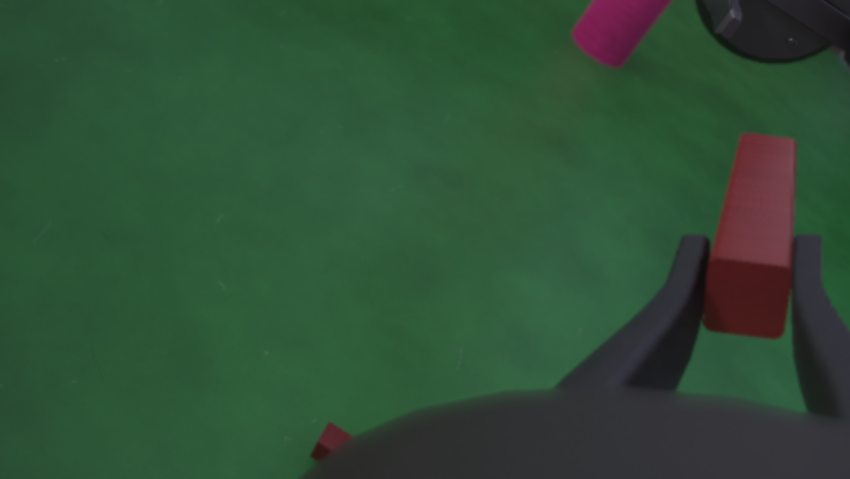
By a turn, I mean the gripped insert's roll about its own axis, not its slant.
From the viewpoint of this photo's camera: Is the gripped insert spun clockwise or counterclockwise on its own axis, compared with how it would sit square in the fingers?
Clockwise
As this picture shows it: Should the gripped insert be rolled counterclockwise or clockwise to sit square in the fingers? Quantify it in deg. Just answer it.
Counterclockwise, 8°
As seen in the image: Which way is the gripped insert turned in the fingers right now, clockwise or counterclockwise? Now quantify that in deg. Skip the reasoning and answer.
Clockwise, 8°
